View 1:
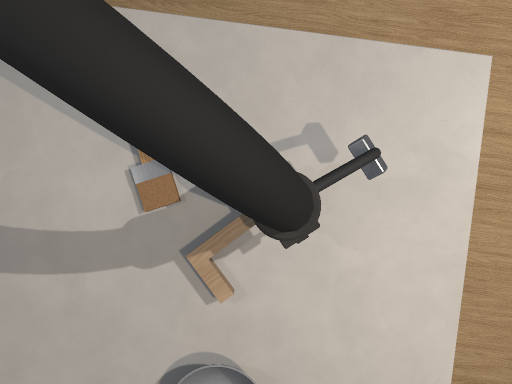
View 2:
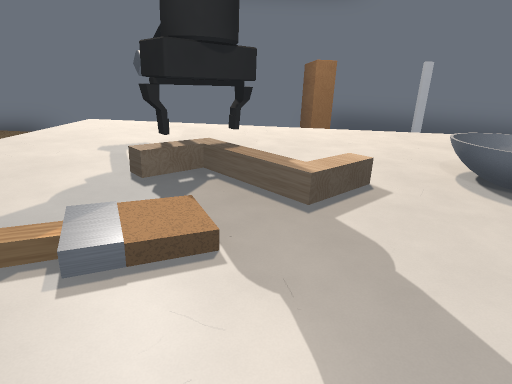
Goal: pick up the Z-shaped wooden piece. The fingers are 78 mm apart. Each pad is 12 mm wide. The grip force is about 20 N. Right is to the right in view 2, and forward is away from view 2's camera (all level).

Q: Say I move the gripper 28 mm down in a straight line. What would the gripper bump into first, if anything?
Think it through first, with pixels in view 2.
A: Path of the gripper's tip: [201, 131] to [201, 157]
Height above the table: 31 mm to 4 mm
After 7 mm, a finger hits the Z-shaped wooden piece at [168, 141].
Answer: The Z-shaped wooden piece
